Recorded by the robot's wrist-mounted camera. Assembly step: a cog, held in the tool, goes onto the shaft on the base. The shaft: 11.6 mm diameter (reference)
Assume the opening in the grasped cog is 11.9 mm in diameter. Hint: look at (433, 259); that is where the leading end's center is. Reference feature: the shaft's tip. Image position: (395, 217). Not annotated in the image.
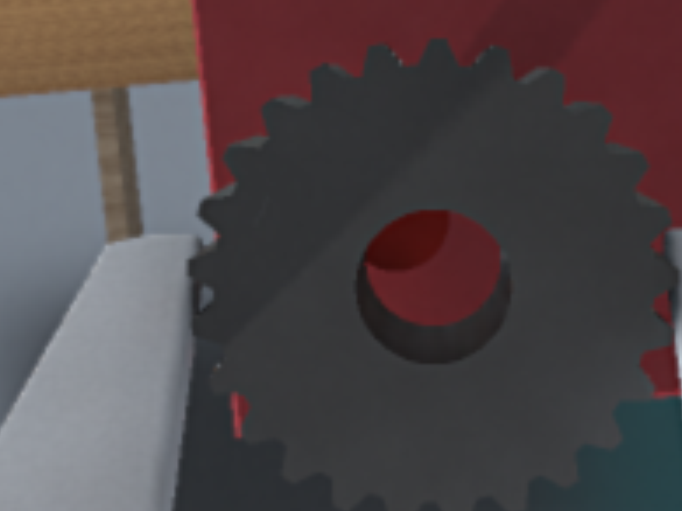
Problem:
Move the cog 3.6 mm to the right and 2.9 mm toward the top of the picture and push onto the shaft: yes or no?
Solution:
No. That move goes the wrong way. Swing the cog's tail end 3 degrees toward the top of the picture, pivoting on its leading end. Shift the cog 3.6 mm to the left and 2.9 mm toward the top of the picture. Then push it straight on.
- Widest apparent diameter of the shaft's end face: 108 px
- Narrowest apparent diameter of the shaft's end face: 107 px
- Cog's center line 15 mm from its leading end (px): (433, 279)
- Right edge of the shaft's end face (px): (449, 217)
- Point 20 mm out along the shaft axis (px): (393, 222)
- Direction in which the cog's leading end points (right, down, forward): [-0.01, -0.14, 0.99]
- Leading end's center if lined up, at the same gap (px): (392, 226)
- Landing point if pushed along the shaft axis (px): (429, 244)
